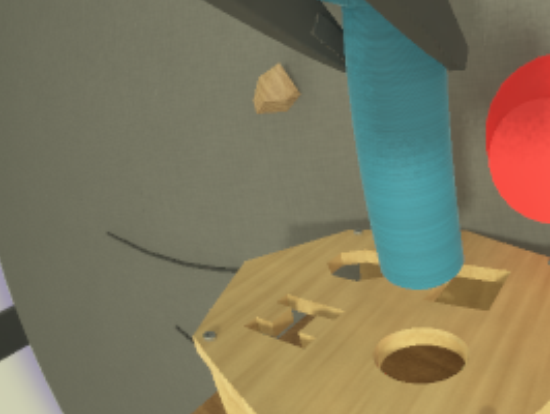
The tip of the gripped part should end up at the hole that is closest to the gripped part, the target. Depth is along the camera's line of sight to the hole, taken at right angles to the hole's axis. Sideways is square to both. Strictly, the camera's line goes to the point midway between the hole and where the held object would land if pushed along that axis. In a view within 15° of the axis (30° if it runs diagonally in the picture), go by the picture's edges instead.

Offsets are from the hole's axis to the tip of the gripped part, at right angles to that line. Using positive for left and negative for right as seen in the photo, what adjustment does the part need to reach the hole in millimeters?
+4 mm
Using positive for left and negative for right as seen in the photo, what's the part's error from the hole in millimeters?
-4 mm
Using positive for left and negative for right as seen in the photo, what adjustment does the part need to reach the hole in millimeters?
+4 mm
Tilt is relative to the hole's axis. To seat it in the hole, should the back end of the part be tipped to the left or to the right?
right
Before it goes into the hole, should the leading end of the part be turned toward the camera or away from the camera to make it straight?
toward
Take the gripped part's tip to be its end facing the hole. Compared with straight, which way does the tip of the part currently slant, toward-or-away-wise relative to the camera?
Away from the camera
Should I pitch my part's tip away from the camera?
No.
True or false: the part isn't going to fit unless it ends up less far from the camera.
True
